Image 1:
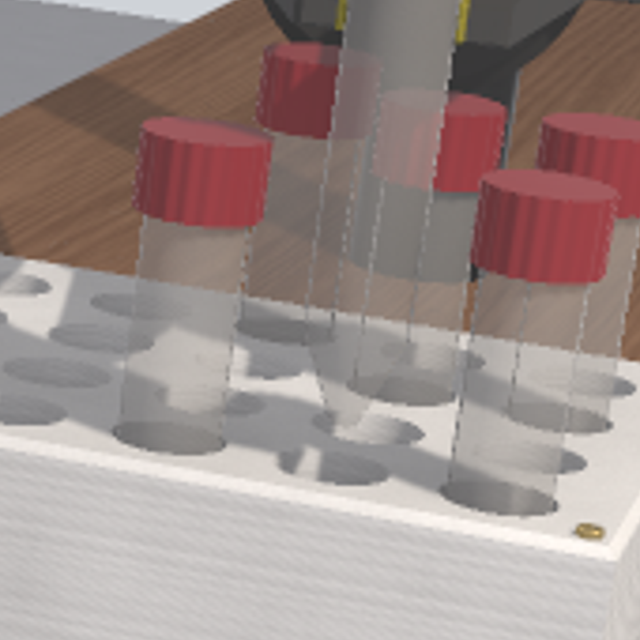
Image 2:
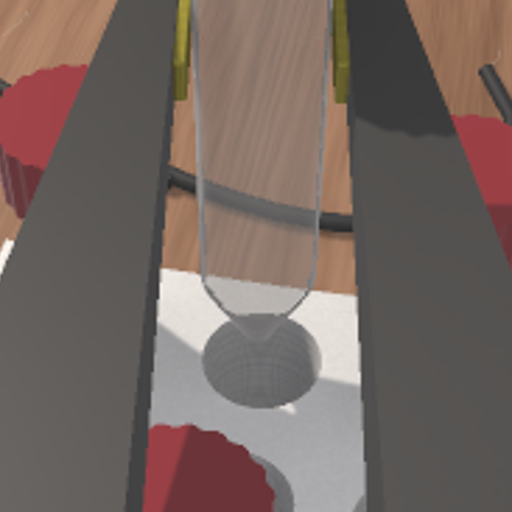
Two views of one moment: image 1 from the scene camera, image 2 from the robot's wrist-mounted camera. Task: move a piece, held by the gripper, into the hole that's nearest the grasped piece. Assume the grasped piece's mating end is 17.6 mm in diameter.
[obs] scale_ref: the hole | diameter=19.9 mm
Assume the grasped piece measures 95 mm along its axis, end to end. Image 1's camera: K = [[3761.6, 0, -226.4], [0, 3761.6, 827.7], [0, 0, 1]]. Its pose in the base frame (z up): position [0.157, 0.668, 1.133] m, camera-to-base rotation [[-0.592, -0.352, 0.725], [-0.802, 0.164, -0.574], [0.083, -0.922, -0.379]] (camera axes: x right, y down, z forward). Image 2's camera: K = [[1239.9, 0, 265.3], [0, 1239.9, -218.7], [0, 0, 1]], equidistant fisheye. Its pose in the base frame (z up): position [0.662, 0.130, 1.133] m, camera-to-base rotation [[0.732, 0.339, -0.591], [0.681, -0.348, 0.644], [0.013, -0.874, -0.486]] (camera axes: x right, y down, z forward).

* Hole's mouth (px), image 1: (331, 467)
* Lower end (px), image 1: (342, 424)
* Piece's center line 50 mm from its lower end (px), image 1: (385, 127)
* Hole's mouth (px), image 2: (261, 359)
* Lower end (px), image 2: (257, 331)
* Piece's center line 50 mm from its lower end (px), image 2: (260, 116)
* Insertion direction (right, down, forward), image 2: [-0.01, 0.87, 0.49]
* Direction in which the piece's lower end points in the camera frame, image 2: [-0.01, 0.87, 0.49]
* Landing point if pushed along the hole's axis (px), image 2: (257, 357)
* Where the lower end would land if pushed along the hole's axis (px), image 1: (336, 469)

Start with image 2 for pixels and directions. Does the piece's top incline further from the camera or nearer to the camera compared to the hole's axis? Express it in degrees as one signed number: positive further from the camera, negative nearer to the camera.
0

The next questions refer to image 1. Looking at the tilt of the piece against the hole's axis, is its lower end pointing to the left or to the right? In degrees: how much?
0 deg

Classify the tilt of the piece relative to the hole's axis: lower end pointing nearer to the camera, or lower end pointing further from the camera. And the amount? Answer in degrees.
0 deg
